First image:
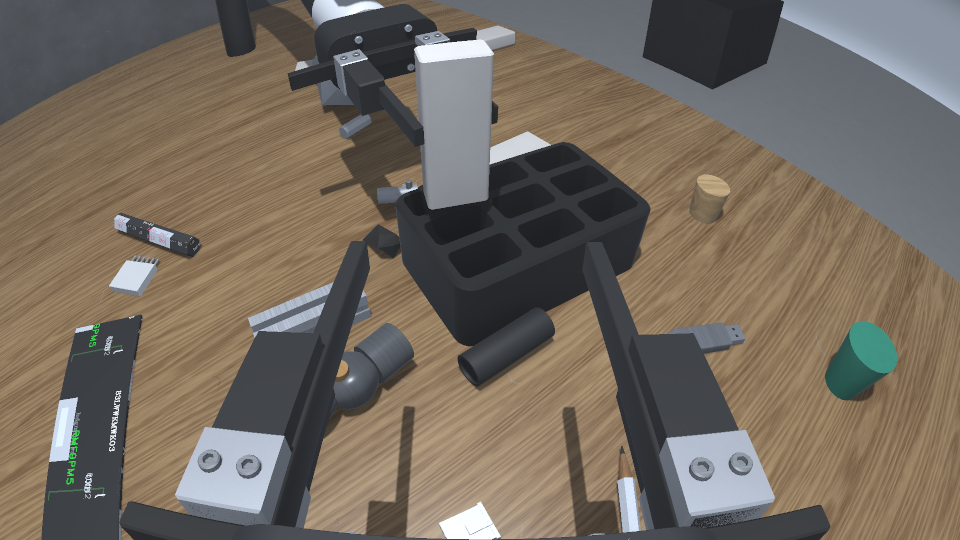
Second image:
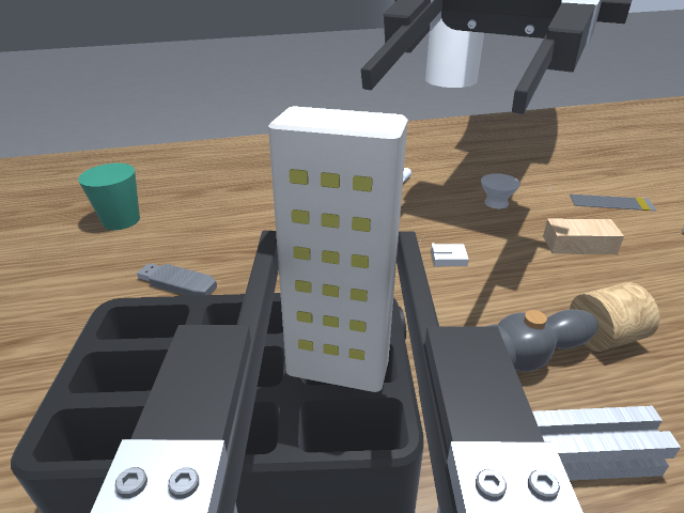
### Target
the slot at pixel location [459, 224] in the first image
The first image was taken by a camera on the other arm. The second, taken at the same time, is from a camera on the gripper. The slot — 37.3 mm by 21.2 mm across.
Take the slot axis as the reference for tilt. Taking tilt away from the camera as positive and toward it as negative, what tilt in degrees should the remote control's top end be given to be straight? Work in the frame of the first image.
+3°
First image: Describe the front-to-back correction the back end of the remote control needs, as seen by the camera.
Leaning away from the camera
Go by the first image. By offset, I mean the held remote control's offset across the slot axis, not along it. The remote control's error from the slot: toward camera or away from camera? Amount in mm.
Away from camera, 12 mm.
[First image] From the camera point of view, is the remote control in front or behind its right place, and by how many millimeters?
Behind, 12 mm
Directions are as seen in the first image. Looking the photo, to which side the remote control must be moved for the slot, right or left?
Right
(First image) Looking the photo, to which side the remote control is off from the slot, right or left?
Left
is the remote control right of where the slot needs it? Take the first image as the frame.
no
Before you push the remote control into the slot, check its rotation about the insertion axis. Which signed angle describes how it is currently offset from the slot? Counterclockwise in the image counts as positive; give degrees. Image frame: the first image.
-16°
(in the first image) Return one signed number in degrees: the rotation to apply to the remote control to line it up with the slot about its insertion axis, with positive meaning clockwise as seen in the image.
-16
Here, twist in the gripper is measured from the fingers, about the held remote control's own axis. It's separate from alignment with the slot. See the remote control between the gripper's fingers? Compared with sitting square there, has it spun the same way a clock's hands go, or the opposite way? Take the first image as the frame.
It has spun the same way as a clock's hands, by 14°.
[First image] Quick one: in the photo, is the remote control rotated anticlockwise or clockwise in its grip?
It's rotated clockwise in its grip.
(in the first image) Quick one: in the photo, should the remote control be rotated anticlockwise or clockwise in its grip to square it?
It should be rotated anticlockwise in its grip.
